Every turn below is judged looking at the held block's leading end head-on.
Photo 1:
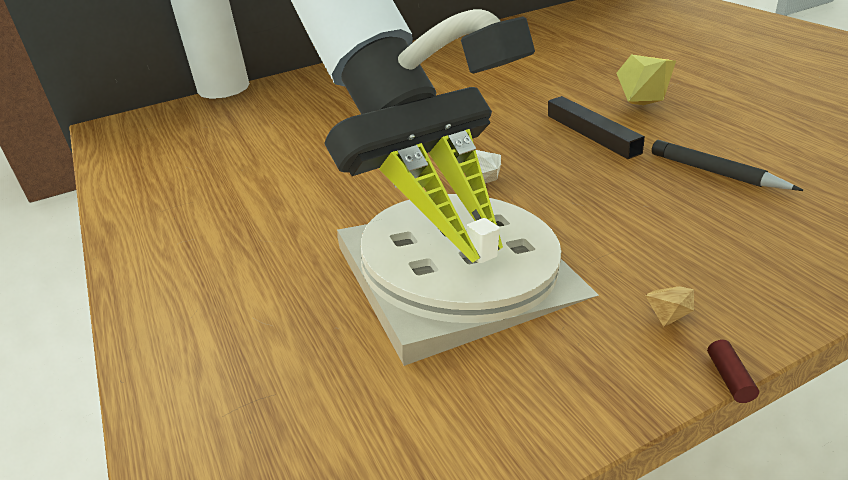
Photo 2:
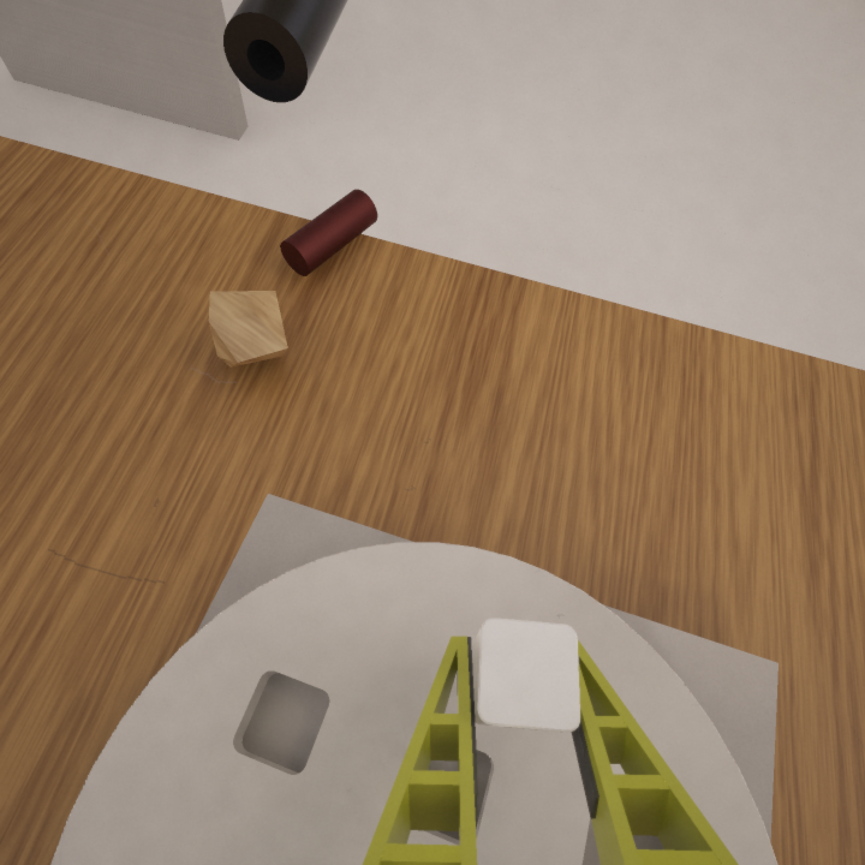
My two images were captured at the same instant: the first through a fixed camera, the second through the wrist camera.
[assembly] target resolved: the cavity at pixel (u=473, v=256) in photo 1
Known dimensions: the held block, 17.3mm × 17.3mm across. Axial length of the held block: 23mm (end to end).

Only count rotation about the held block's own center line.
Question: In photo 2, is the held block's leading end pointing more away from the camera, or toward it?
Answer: away
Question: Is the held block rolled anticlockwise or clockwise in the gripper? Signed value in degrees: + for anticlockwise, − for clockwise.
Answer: 4
